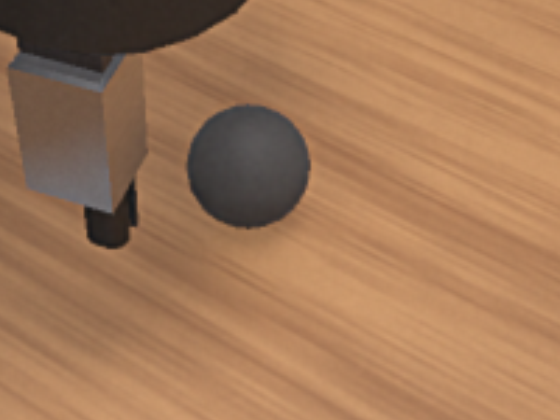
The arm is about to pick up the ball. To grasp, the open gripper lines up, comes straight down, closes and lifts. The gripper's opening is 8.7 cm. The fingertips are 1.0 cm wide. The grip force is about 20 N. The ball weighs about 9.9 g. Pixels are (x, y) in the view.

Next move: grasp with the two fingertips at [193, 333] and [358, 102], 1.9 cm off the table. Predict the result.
A finger catches its edge, and pushes it aside.
